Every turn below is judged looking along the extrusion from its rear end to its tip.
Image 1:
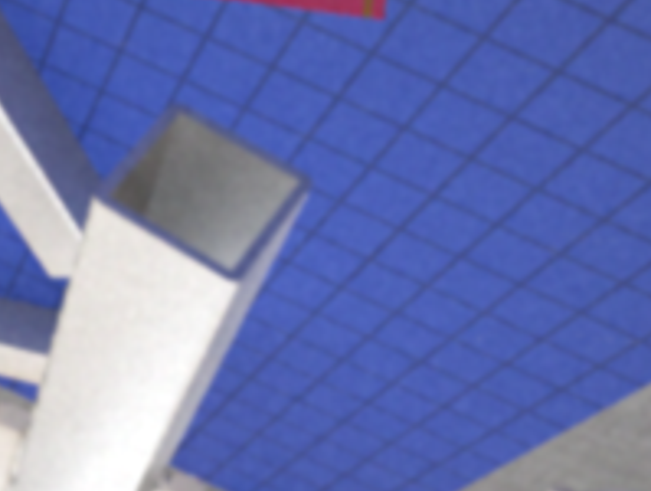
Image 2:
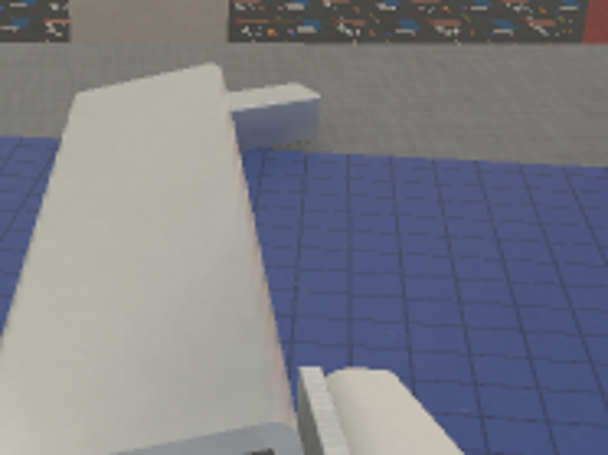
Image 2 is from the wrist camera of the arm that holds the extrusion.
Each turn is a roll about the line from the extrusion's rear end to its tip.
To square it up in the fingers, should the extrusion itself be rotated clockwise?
yes
